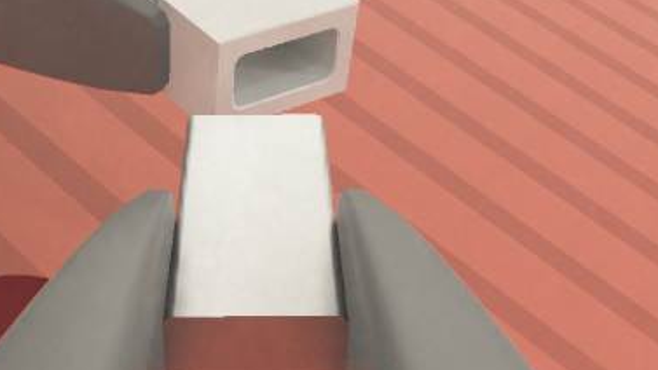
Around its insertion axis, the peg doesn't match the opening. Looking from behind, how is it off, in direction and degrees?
Counter-clockwise by 2°

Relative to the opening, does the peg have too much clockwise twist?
No.

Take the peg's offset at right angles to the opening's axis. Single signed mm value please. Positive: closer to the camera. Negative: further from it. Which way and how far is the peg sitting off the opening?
13.4

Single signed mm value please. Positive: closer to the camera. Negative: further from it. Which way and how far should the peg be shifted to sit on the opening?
-13.4

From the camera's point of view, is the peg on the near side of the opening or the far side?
The near side.

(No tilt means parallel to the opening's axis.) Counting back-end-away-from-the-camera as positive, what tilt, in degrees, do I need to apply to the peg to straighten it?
32 degrees

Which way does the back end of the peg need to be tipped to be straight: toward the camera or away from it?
The back end needs to be tipped away from the camera.

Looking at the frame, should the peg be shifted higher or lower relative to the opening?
Higher

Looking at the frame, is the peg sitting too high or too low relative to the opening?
Too low

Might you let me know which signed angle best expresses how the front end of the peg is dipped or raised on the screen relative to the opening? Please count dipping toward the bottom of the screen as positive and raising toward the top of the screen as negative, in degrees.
-19°

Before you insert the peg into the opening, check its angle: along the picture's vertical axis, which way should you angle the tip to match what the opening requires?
Down

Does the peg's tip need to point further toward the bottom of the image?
Yes
